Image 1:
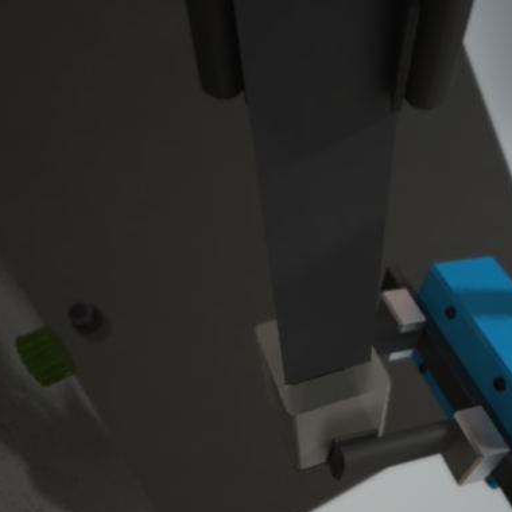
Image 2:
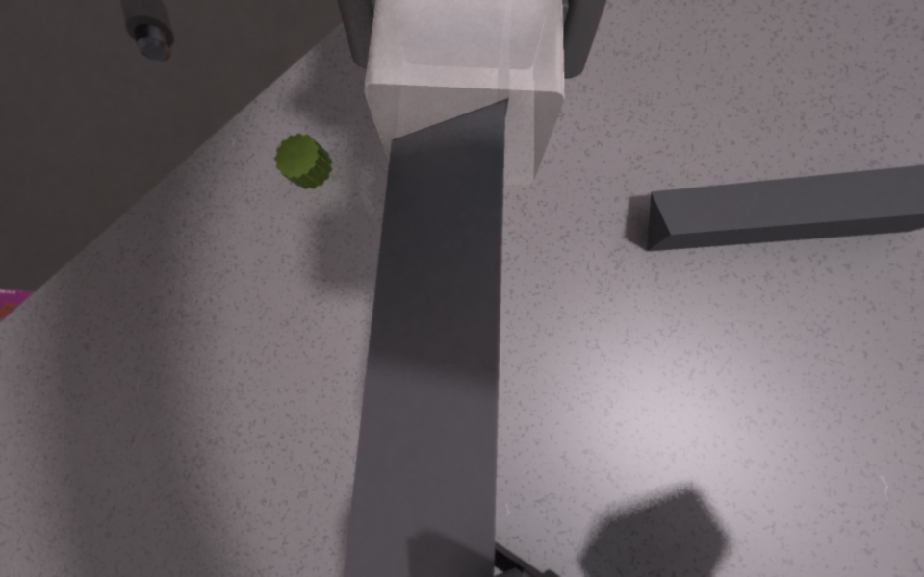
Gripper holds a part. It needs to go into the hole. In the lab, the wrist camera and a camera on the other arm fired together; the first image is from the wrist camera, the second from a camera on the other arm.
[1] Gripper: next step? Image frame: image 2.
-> It's lined up and straight, so push it straight in.
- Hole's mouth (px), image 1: [320, 353]
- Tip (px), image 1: [319, 353]
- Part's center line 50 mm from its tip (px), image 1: [315, 206]
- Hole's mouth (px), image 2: [463, 144]
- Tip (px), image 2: [462, 145]
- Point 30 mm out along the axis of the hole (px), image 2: [455, 281]
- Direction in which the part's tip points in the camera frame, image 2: [0.05, -0.97, 0.24]
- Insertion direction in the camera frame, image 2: [0.05, -0.97, 0.24]
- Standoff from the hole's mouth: 0.2 mm
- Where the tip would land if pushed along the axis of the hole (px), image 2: [462, 144]
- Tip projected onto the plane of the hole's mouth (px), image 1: [319, 353]
